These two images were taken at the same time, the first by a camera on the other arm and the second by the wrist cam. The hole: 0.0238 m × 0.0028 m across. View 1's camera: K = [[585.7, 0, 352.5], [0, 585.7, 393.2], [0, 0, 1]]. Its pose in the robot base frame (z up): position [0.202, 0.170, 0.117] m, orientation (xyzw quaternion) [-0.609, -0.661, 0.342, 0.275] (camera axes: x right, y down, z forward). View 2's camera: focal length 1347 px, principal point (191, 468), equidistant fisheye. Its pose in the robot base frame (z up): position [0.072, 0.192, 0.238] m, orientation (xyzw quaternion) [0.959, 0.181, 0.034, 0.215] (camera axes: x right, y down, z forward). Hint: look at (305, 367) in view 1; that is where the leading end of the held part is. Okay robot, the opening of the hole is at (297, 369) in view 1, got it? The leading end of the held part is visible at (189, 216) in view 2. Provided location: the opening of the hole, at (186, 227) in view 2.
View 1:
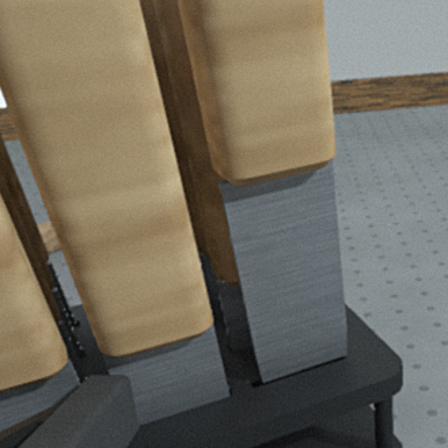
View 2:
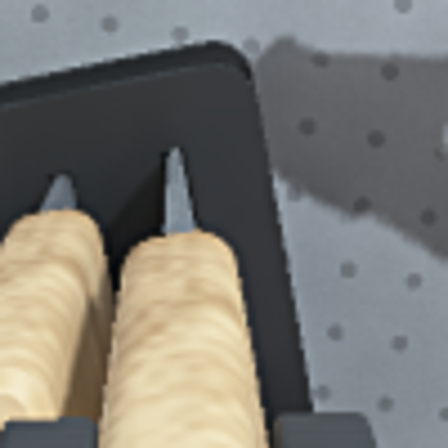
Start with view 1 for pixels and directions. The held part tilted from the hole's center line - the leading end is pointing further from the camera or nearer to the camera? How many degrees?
1 degree further
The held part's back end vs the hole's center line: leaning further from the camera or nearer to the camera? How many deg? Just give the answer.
1 degree nearer
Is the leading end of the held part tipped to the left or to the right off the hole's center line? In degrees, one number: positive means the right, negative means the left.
1
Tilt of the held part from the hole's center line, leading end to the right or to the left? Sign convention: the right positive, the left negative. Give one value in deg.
1
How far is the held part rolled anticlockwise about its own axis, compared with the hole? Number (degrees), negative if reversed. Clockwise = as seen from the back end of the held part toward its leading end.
0
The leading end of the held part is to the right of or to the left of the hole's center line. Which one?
Right
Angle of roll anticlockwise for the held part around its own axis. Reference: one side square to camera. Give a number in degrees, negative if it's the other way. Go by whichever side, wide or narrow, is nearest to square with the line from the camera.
17
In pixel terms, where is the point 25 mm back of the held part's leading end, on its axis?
(291, 274)
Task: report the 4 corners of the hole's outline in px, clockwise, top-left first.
(248, 381), (339, 352), (343, 357), (252, 387)
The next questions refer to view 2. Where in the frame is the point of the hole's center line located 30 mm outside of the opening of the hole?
(183, 284)
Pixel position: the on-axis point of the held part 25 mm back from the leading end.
(189, 264)
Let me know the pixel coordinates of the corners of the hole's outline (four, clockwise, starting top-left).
(162, 156), (180, 152), (210, 297), (192, 300)
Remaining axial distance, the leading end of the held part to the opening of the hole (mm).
0.3 mm
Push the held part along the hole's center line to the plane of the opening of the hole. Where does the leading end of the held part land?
(189, 215)
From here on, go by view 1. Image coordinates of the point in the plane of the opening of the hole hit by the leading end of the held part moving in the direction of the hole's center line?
(305, 368)
